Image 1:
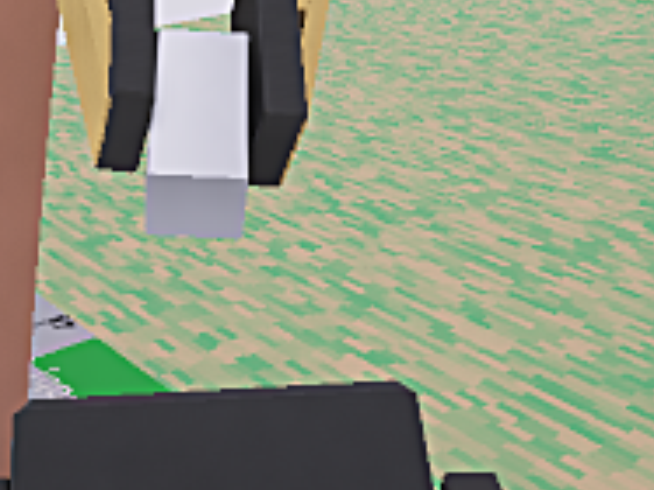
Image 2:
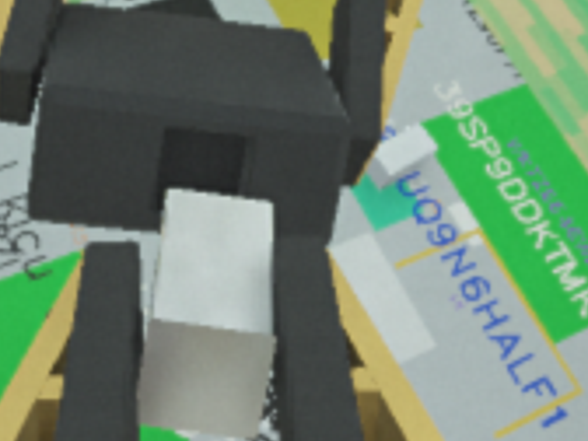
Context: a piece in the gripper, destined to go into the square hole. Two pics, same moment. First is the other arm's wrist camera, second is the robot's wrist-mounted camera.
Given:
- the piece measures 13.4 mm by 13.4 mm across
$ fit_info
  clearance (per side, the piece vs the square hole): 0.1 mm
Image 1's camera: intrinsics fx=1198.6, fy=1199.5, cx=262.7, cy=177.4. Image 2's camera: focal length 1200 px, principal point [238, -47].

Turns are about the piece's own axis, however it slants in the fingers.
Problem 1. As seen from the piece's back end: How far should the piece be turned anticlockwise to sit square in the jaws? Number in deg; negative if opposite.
9

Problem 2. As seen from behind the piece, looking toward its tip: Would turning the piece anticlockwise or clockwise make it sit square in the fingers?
anticlockwise

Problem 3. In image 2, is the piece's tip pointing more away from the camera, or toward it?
away

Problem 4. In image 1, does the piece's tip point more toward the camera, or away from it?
toward

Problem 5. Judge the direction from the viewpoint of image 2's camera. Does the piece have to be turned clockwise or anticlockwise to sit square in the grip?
anticlockwise
